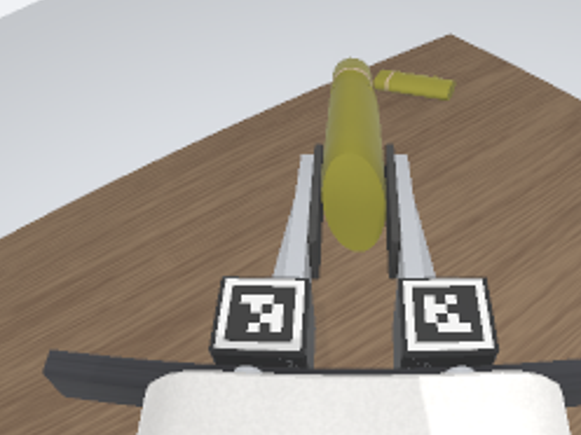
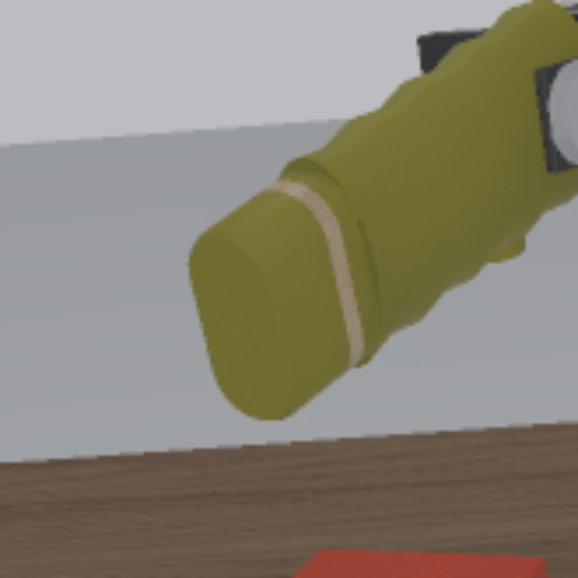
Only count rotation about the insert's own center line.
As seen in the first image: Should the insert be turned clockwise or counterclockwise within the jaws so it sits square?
Clockwise
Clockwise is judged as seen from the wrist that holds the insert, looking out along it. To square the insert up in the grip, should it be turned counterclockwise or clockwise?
Clockwise
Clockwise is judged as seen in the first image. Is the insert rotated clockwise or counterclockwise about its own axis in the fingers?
Counterclockwise
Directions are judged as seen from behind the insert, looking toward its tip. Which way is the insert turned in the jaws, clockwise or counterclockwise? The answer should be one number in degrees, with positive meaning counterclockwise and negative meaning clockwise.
7
